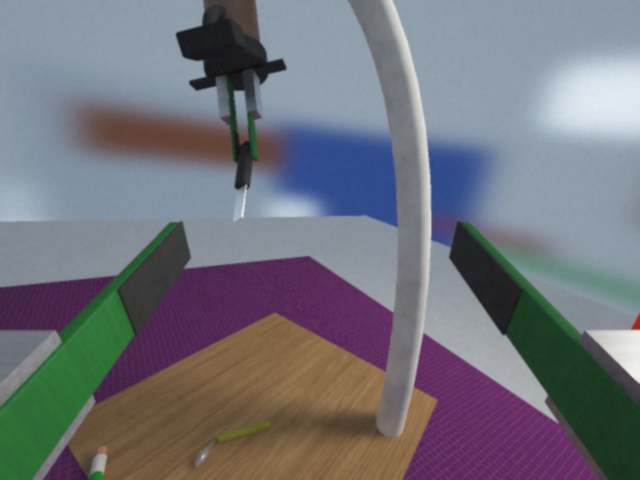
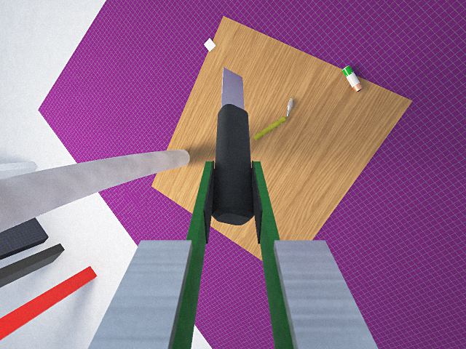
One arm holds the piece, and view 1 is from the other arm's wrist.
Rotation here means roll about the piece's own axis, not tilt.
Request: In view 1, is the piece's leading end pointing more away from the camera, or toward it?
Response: Toward
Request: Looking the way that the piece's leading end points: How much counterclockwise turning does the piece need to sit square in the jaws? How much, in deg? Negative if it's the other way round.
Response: 30
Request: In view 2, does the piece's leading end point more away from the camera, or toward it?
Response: Away
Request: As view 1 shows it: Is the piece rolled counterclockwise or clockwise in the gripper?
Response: Counterclockwise
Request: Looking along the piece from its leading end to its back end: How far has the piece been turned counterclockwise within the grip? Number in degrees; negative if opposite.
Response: 30
